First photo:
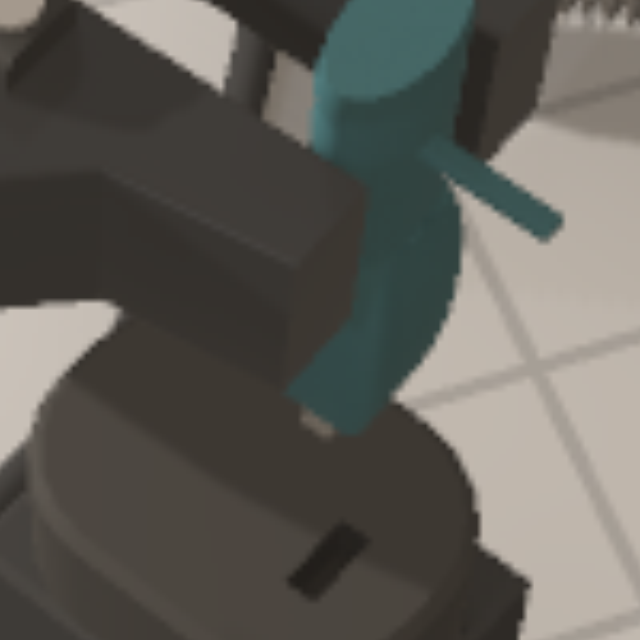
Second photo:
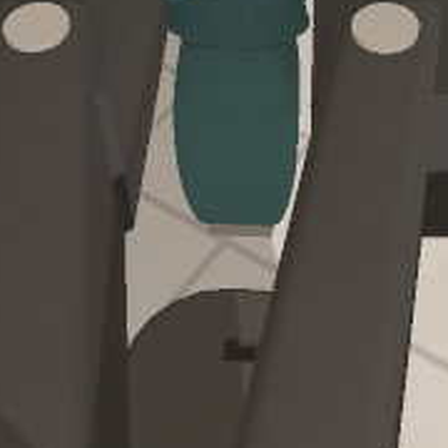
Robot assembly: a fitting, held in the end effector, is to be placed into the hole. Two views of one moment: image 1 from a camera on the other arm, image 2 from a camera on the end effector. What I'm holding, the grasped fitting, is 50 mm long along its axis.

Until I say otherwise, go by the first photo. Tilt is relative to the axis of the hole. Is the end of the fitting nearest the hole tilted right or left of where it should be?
left
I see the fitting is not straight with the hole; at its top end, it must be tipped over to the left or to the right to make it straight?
It must be tipped to the left.
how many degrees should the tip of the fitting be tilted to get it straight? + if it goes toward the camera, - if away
+3.7°
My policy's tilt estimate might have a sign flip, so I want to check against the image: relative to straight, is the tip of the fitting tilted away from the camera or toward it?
The tip is tilted away from the camera.
